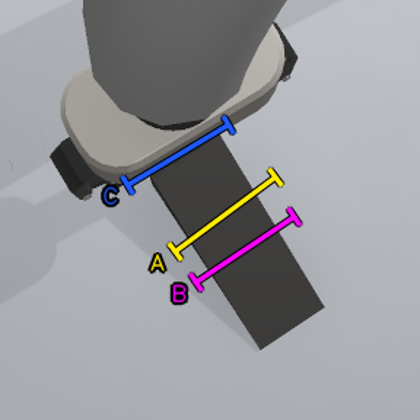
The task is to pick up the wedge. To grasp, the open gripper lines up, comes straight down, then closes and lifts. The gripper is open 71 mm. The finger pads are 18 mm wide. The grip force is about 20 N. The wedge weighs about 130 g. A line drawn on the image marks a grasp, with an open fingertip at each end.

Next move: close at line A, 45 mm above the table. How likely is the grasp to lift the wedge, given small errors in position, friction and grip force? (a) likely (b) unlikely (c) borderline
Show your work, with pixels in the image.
Open fingertips: (175, 251) and (275, 177)
Way in: clear.
Between the pads: nothing. They close 9 mm short of it.
Answer: b
